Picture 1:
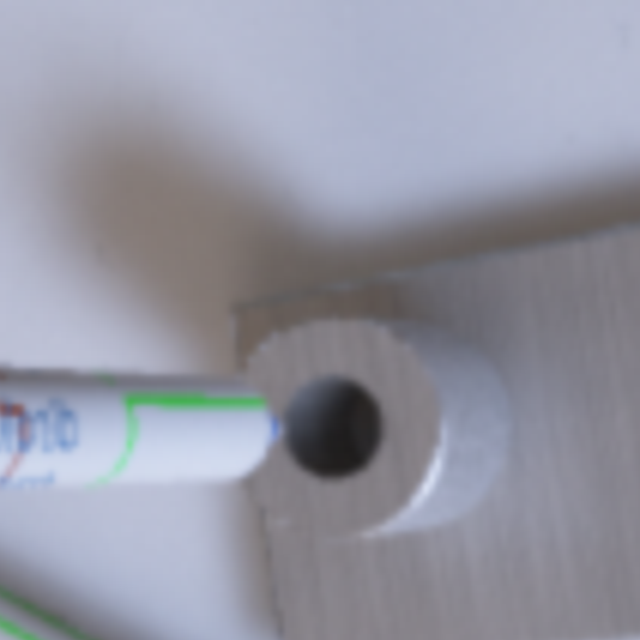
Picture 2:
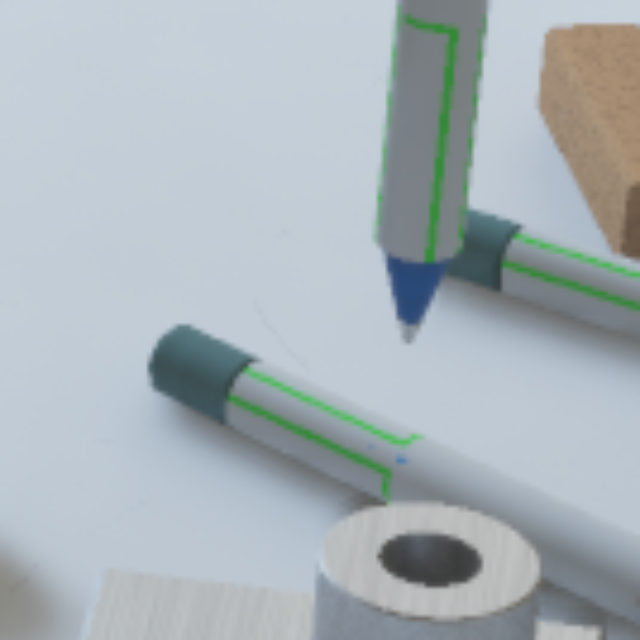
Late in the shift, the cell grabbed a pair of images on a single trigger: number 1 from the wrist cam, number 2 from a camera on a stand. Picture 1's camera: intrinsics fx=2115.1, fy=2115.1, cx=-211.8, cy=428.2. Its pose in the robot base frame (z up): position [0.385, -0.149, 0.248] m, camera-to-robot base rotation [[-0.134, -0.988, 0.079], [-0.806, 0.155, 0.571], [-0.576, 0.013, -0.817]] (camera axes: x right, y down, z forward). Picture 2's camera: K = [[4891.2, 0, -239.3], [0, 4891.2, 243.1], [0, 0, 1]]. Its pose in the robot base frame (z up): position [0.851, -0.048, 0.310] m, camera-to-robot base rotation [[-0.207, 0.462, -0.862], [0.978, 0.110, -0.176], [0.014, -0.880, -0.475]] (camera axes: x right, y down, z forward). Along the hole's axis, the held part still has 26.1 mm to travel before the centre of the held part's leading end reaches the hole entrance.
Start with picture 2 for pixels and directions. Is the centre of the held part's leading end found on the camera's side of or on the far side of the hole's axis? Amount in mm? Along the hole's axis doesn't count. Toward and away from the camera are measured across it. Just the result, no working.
0.6 mm to the far side
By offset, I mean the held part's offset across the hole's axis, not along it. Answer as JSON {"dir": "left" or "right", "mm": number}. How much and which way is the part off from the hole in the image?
{"dir": "left", "mm": 4.5}
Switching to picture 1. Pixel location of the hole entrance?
(332, 427)
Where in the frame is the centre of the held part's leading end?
(277, 428)
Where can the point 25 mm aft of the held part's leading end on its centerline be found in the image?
(161, 427)
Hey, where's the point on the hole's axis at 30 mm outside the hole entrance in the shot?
(217, 431)
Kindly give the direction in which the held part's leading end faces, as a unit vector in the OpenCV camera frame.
[0.59, 0.00, 0.81]
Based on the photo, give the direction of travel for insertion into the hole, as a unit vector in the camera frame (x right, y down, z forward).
[0.58, -0.01, 0.82]
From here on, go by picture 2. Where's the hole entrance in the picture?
(430, 559)
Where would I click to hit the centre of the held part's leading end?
(407, 342)
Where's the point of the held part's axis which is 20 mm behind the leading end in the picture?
(424, 177)
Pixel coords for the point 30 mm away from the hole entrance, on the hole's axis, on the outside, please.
(452, 317)
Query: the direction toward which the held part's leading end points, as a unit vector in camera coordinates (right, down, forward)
[-0.02, 0.87, 0.49]
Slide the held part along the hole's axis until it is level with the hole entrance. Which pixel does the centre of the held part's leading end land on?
(389, 552)
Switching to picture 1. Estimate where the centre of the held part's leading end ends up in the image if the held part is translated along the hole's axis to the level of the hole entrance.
(373, 424)
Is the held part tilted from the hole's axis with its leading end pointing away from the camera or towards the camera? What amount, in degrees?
1° towards
